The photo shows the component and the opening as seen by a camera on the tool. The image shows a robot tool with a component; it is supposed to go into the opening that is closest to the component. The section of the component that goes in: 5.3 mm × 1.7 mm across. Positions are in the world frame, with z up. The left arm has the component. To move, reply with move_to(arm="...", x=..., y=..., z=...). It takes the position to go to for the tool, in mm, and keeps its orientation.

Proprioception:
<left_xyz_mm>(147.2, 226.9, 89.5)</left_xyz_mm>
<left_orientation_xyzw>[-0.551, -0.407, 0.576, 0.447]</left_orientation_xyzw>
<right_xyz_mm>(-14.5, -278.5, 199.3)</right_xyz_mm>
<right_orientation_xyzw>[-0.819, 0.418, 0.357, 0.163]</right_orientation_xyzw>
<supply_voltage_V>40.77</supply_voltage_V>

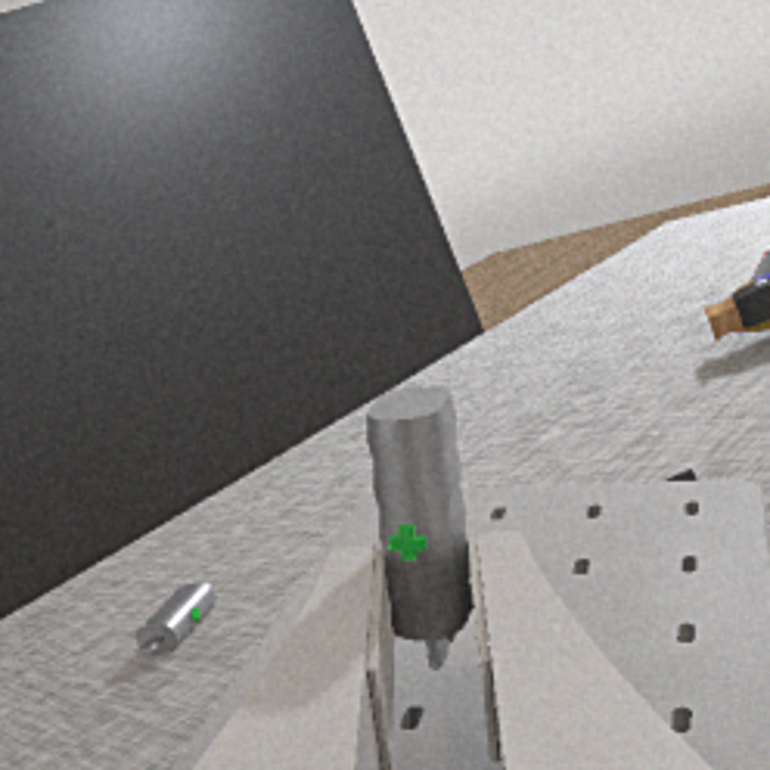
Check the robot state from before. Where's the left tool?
(147.2, 226.9, 89.5)
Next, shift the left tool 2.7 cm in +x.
move_to(arm="left", x=174.2, y=226.9, z=89.5)
